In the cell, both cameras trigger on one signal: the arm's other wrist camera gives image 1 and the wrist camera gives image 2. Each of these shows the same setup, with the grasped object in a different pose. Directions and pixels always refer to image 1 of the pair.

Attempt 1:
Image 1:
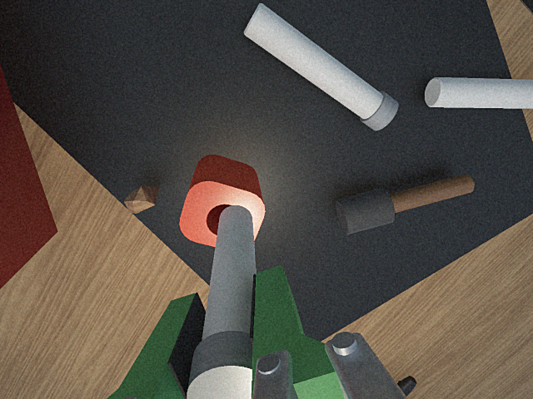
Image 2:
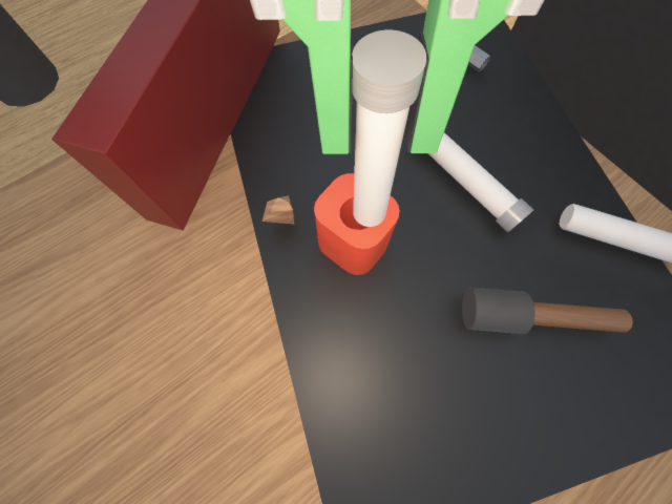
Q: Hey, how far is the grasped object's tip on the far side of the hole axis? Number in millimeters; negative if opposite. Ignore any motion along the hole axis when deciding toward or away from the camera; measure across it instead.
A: -1.8
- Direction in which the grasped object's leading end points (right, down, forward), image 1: [-0.08, -0.40, 0.91]
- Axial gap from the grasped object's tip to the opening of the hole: 1.6 mm

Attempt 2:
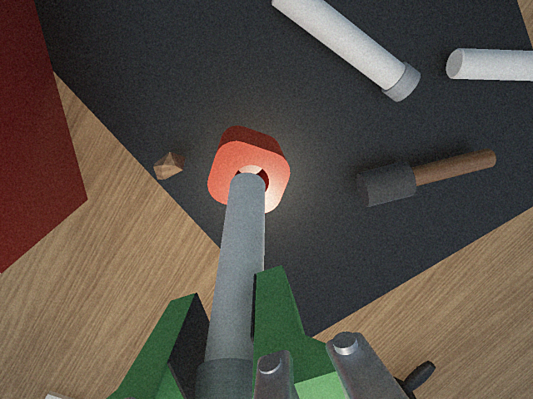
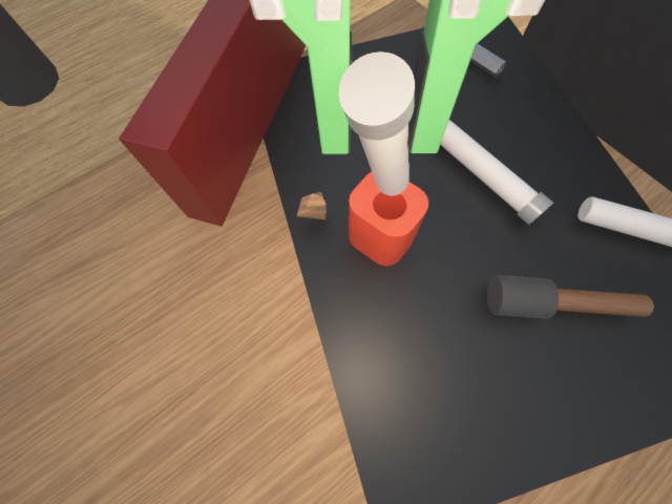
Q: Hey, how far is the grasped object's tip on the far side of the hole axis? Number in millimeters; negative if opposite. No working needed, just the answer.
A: -4.9
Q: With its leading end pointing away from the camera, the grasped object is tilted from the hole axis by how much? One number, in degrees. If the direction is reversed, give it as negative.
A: -20
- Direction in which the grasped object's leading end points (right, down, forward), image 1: [0.00, -0.68, 0.74]
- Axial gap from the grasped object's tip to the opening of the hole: 17.5 mm

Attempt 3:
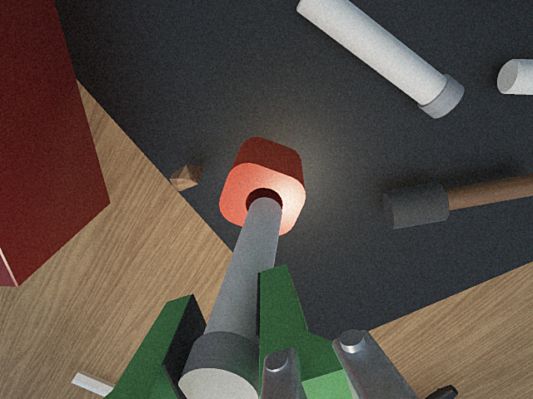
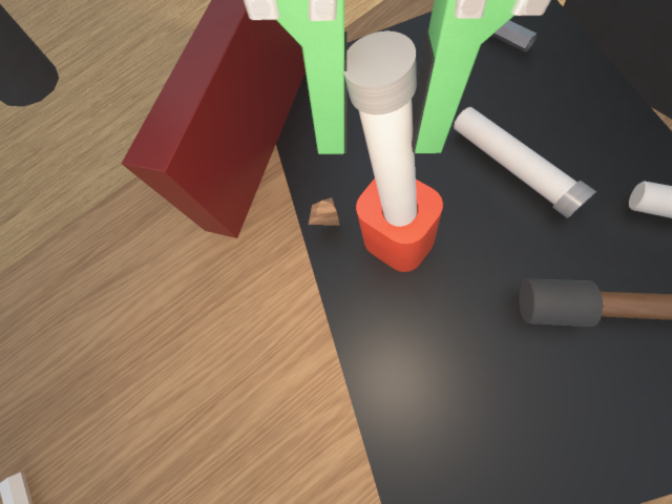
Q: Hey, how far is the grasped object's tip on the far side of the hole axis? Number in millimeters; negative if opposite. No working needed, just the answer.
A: 2.7
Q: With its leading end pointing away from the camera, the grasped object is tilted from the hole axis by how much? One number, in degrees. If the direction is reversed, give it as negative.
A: -1
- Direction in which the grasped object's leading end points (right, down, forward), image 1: [0.11, -0.45, 0.89]
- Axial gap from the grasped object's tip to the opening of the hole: 2.1 mm

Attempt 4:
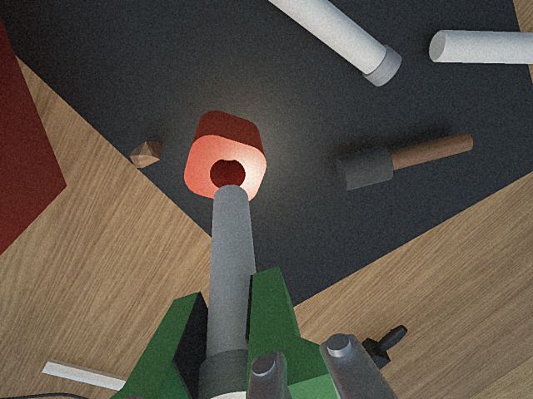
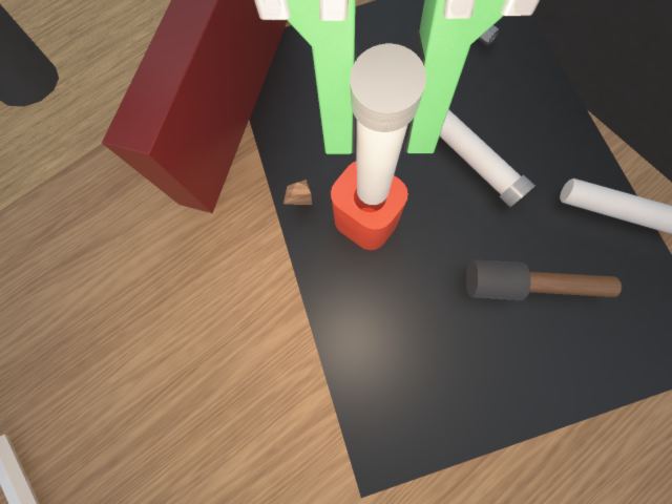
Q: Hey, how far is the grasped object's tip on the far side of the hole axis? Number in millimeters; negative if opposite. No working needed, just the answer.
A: 3.7
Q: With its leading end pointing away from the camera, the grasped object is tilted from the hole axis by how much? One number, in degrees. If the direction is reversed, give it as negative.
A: -6
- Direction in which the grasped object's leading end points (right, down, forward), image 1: [-0.12, -0.58, 0.81]
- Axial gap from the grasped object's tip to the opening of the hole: 19.3 mm

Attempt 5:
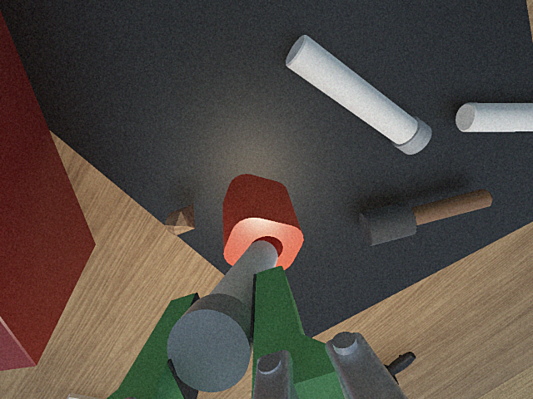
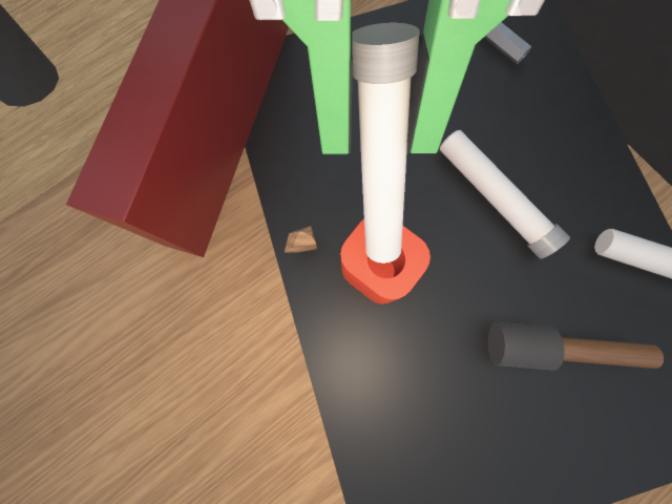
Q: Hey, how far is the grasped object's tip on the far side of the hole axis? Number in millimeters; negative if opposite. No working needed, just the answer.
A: -2.6
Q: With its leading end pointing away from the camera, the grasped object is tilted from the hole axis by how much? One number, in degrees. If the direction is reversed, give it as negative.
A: 31
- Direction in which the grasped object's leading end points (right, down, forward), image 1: [0.11, -0.06, 0.99]
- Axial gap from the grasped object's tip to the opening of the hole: 7.3 mm

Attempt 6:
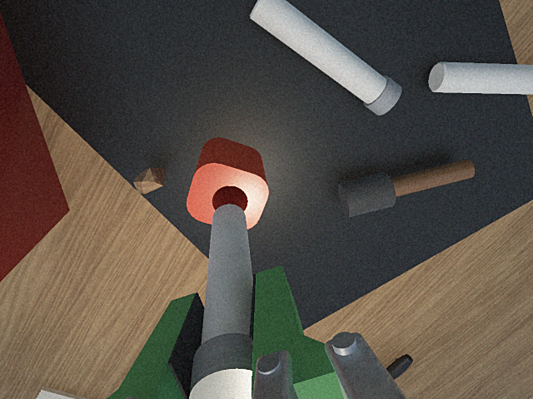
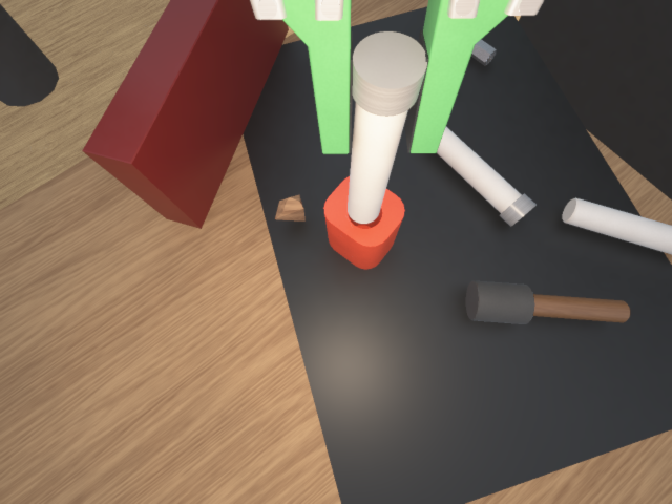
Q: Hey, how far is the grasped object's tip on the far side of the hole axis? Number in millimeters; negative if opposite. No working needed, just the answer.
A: 3.7
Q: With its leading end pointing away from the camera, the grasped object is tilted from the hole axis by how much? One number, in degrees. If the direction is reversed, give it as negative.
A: 2
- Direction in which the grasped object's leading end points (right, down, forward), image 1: [-0.12, -0.41, 0.90]
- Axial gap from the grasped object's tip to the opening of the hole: 11.7 mm
